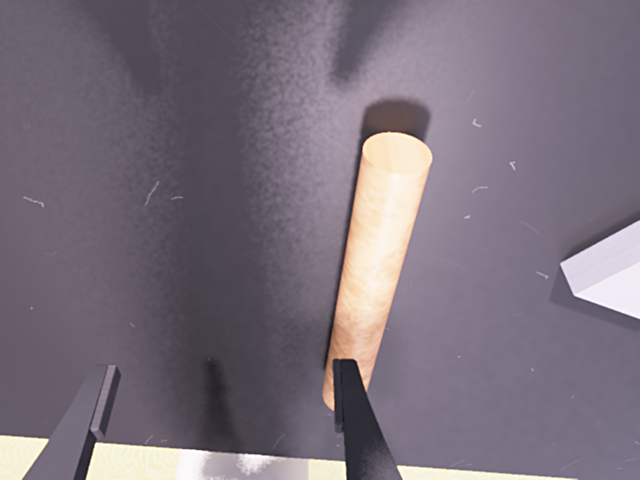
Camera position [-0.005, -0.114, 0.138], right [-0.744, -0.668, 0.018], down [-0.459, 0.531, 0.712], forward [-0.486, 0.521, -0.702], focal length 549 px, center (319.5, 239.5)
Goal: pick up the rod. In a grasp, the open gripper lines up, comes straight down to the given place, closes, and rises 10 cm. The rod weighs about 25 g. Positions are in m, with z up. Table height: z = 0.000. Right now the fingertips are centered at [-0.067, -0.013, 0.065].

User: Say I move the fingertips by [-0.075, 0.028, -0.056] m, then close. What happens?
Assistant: It's held firmly, and lifts cleanly.

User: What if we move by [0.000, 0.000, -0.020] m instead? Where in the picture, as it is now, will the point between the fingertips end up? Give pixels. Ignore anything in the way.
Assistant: [233, 301]

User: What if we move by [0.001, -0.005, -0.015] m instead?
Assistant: [240, 304]

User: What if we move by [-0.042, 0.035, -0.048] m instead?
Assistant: [277, 330]

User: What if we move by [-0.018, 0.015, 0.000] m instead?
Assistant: [248, 411]

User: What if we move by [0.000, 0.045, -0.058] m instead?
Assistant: [170, 276]

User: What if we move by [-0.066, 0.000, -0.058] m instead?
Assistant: [385, 291]

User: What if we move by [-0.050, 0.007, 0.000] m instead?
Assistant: [354, 434]

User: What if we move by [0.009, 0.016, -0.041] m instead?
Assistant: [185, 259]
